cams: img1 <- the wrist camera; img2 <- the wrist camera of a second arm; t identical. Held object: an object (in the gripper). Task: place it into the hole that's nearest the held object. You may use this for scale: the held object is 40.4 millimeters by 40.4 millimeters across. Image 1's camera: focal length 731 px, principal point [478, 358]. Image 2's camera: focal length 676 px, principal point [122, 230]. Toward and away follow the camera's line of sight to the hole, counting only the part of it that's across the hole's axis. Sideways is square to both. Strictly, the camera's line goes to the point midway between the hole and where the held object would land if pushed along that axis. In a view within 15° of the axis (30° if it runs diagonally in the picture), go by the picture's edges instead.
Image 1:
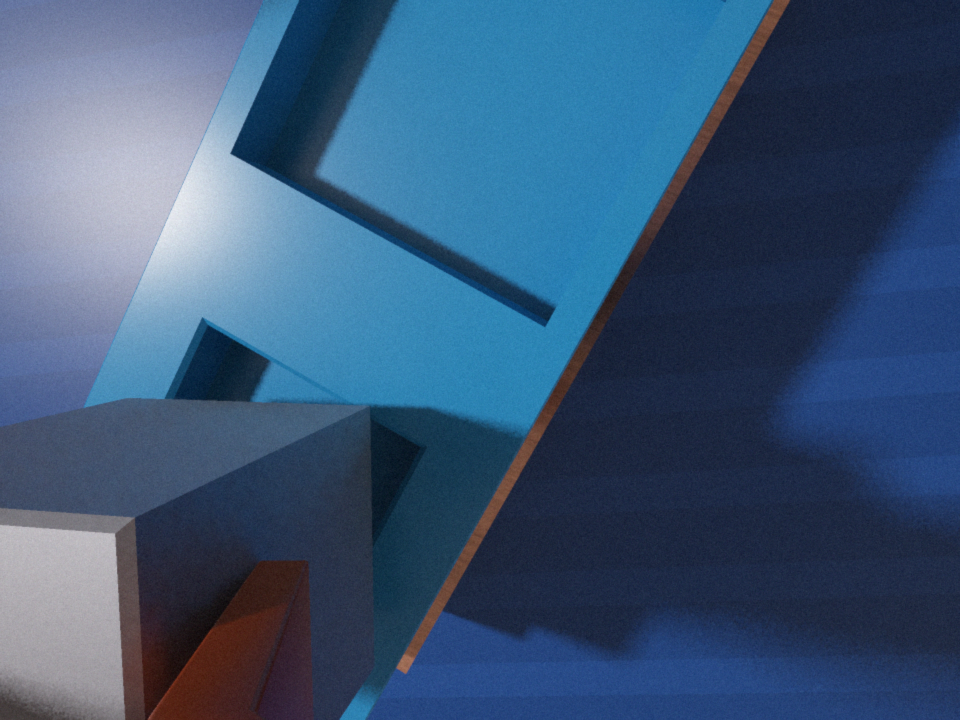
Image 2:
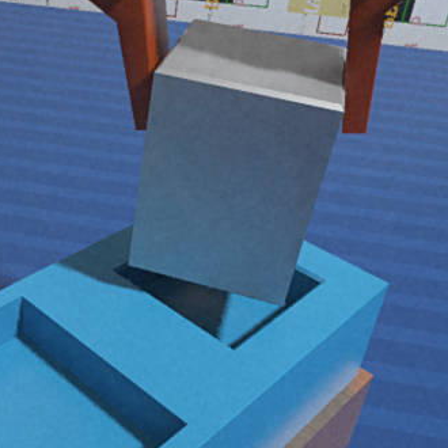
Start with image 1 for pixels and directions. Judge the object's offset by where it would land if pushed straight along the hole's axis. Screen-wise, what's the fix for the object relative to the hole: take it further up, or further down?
Take it further up on the screen.

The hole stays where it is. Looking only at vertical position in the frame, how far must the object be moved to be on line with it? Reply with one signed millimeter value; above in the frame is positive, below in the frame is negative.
+4.3 mm

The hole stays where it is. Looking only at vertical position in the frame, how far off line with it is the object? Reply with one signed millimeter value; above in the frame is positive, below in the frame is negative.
-4.3 mm

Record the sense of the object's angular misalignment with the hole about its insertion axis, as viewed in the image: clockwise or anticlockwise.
anticlockwise

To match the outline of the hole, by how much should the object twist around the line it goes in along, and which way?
Clockwise, 29°.

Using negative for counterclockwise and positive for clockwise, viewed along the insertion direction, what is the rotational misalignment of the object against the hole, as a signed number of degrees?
-29°

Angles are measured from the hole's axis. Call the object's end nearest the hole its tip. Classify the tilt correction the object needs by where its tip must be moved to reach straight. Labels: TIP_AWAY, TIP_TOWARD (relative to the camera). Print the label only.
TIP_AWAY

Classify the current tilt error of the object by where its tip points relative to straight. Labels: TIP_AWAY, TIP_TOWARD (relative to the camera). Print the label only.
TIP_TOWARD

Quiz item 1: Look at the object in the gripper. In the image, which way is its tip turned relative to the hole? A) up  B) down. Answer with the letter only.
B

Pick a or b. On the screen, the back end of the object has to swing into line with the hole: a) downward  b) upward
a

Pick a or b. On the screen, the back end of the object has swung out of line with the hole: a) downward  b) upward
b
